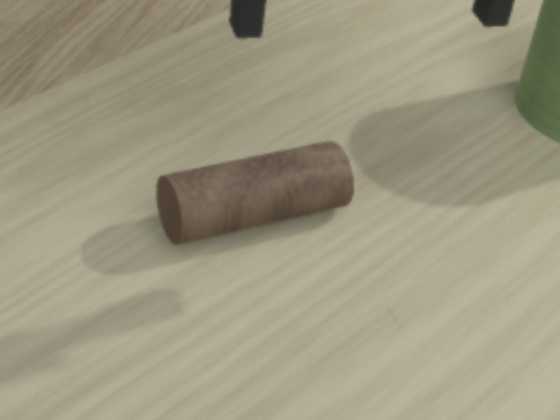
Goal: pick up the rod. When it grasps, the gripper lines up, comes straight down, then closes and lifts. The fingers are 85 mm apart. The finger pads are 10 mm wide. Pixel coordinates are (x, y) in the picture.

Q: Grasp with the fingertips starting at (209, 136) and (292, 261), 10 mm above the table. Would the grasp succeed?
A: Yes
